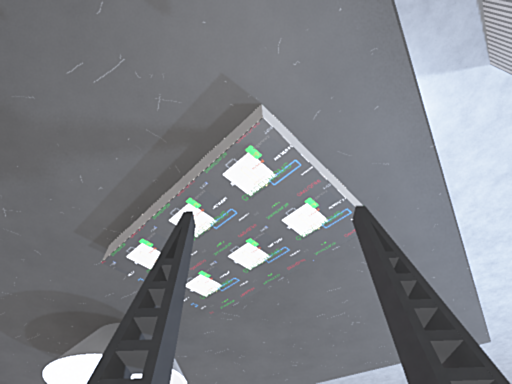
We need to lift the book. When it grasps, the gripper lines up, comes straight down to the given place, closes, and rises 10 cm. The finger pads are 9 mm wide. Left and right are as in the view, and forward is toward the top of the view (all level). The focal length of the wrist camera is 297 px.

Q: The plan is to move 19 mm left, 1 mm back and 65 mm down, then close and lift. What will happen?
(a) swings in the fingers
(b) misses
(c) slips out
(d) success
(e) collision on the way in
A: e

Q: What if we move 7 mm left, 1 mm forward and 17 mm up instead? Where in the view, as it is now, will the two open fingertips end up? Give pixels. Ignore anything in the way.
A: (171, 245) and (348, 239)

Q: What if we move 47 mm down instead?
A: (205, 161) and (331, 157)

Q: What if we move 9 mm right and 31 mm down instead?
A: (218, 178) and (354, 173)

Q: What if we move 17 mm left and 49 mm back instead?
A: (175, 281) and (305, 277)
